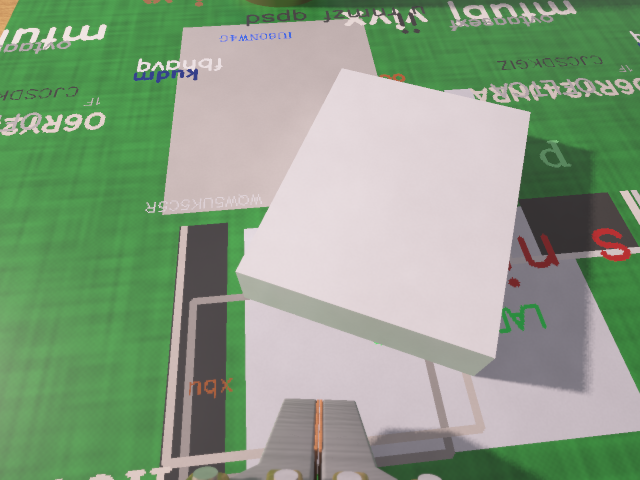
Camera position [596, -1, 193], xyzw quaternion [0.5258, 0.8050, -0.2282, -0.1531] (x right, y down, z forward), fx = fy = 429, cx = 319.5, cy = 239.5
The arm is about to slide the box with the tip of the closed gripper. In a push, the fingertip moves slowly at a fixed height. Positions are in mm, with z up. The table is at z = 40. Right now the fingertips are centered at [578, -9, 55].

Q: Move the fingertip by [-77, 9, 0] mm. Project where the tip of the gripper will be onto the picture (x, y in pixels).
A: [422, 239]

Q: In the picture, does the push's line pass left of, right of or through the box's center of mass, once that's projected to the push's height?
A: Right of it

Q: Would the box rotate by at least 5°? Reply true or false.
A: true

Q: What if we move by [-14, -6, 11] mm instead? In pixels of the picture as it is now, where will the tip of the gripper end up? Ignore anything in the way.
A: [319, 367]
